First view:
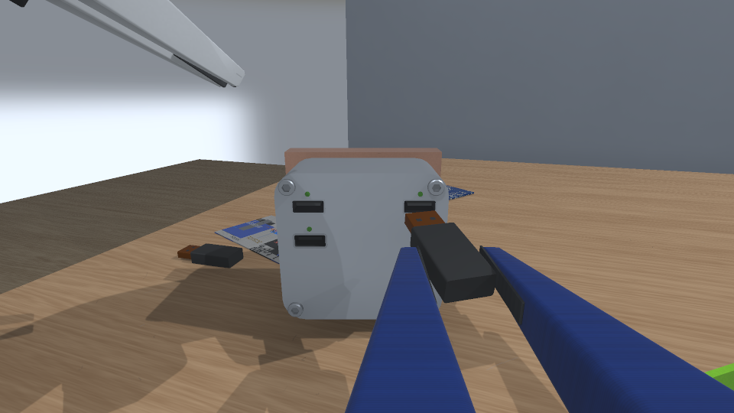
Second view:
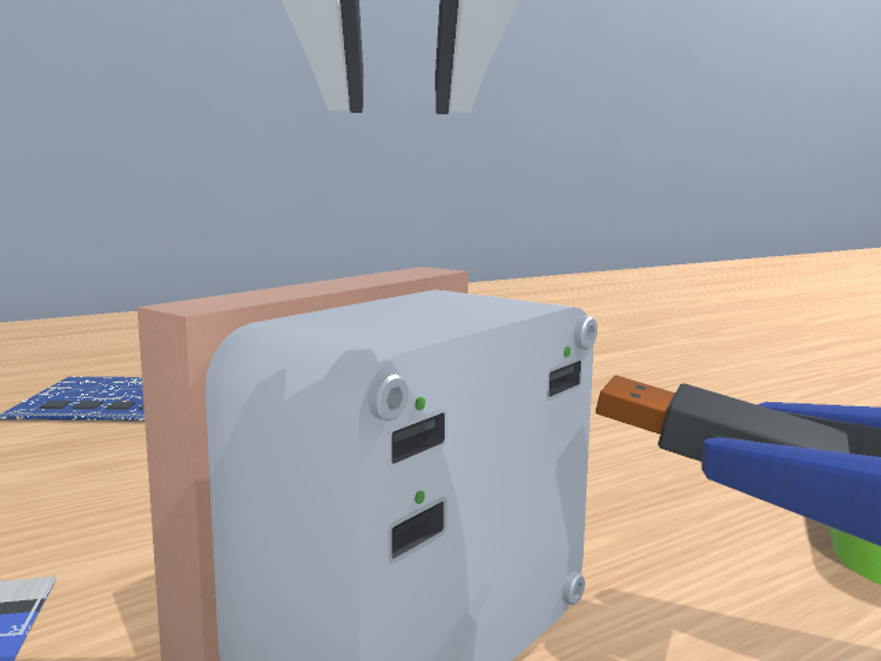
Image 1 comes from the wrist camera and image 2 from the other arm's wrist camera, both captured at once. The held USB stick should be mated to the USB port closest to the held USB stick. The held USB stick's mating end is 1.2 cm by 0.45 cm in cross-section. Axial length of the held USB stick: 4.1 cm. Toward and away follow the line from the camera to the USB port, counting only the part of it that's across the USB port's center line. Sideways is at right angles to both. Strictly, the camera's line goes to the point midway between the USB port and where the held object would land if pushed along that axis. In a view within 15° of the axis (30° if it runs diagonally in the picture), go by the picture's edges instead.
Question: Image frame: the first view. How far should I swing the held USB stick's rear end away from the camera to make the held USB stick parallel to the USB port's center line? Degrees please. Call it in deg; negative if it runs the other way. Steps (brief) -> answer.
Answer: If it were straight, the held USB stick would be seen about 21° from end-on
It's seen about 37° from end-on
Its rear end leans 37 - 21 = 16° further from the camera, so its tip points nearer to the camera
Answer: -16
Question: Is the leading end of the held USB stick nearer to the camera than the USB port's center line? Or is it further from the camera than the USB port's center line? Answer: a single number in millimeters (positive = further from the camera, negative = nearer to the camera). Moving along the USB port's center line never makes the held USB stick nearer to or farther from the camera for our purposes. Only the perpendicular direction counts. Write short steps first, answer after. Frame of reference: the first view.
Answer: The first view: tip at (419, 216), USB port at (419, 206)
The second view: tip at (604, 393), USB port at (565, 378)
Let g be the gap along the axis, d the offset away from the first view's camera, and s the offset to the right in the first view
s ≈ -1.4 mm
In the first view it looks 3.5 mm out along the axis: 0.33 g + 0.94 d + 0.01 s = 3.5
In the second view it looks 7.6 mm out along the axis: 0.89 g + 0.29 d + 0.35 s = 7.6
Solving: g = 8.9 mm, d = 0.6 mm
Answer: 0.6
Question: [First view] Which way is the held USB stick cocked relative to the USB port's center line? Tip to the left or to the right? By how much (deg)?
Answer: 8° left
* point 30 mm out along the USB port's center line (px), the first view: (431, 235)
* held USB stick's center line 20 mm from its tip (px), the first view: (441, 246)
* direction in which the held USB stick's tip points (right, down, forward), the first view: [-0.23, -0.46, 0.85]
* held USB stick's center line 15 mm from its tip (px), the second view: (686, 418)
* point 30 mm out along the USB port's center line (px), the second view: (721, 407)
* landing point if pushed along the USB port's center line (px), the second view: (562, 385)
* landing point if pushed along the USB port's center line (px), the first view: (417, 209)
